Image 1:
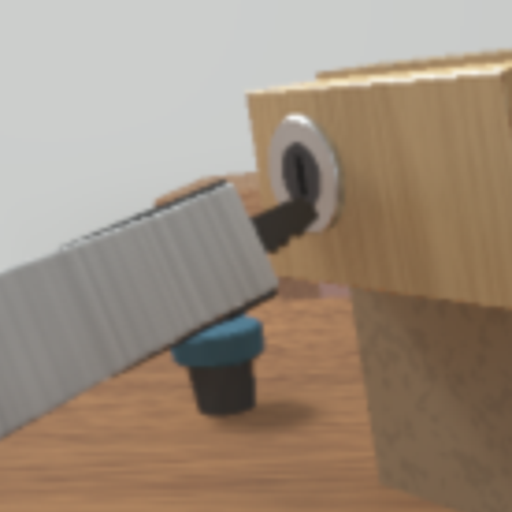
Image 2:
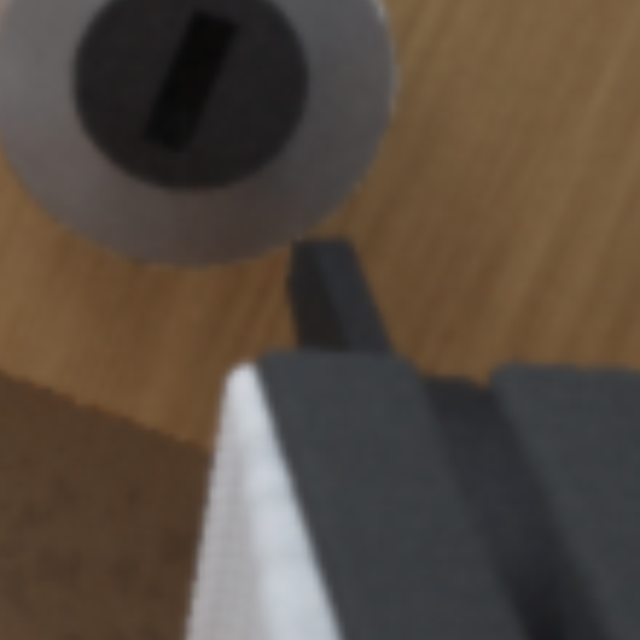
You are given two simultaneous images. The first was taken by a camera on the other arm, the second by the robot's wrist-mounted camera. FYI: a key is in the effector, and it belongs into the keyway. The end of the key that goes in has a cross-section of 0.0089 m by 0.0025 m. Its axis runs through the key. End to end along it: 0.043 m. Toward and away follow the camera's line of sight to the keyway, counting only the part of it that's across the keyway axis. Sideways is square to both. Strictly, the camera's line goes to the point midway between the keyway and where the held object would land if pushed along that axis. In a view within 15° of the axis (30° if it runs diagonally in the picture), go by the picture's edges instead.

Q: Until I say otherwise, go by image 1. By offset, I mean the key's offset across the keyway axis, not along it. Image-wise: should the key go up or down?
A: Up
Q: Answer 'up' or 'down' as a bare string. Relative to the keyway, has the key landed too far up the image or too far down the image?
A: down
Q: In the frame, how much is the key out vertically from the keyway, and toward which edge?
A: 8 mm, toward the bottom edge
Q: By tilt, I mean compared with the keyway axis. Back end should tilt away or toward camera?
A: away
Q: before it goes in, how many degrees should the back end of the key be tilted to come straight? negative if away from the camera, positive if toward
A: -6°
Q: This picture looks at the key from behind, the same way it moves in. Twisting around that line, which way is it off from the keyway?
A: Counterclockwise.
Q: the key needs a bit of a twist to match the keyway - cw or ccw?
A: cw
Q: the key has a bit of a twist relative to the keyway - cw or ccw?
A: ccw
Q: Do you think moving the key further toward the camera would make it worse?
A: Yes
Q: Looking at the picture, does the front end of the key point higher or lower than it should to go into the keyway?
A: higher
